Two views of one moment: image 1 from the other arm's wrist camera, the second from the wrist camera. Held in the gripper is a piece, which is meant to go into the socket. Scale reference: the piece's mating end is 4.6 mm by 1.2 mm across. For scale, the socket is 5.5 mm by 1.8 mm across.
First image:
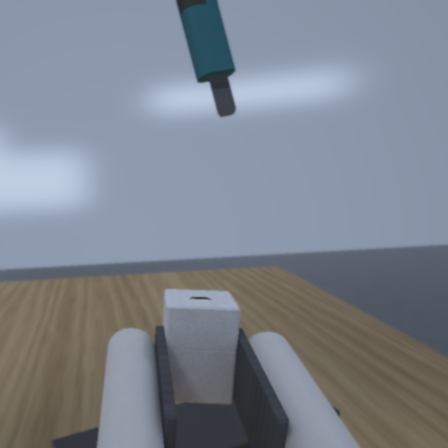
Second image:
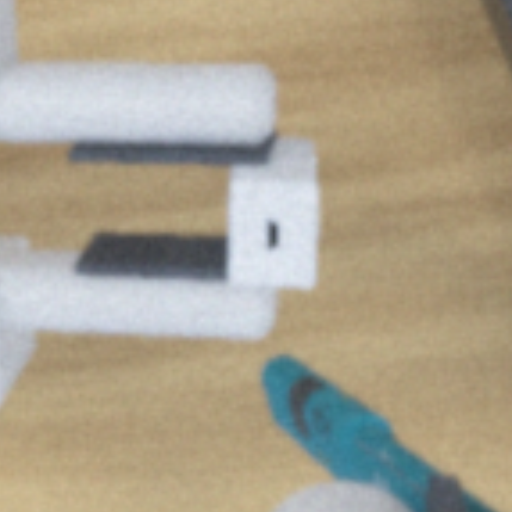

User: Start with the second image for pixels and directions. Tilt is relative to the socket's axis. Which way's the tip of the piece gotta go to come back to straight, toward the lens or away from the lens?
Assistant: Toward
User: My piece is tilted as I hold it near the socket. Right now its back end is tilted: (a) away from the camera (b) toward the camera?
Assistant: b
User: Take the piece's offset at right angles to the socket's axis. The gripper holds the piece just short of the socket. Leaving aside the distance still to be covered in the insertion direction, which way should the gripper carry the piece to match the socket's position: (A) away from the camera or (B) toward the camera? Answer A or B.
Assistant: B
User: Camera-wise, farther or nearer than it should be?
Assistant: Farther
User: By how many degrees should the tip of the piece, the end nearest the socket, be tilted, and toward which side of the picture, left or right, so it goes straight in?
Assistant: 11° to the right
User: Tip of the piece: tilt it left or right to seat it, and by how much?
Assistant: Right by 11°
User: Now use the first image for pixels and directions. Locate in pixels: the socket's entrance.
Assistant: (200,298)
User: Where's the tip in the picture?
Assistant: (226,115)
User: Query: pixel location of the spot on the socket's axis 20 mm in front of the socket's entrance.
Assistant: (205,215)
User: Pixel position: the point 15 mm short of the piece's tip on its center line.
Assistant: (209,49)
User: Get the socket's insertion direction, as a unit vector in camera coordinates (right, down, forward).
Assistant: [-0.02, 0.98, 0.20]
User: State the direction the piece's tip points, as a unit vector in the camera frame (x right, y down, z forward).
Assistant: [0.25, 0.97, -0.01]
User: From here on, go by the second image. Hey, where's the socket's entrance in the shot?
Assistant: (272,235)
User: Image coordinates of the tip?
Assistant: (271,379)
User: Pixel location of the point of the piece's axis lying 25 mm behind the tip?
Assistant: (320,418)
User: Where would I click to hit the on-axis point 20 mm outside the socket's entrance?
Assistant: (273,286)
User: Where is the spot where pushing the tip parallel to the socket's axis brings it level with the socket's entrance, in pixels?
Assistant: (270,256)
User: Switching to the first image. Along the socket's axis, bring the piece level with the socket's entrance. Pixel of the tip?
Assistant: (214,298)
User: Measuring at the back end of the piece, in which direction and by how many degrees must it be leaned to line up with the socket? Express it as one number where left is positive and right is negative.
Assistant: -18°
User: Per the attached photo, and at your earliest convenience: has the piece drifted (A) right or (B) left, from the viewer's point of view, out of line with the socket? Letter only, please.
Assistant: A
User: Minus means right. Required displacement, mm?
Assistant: 3 mm
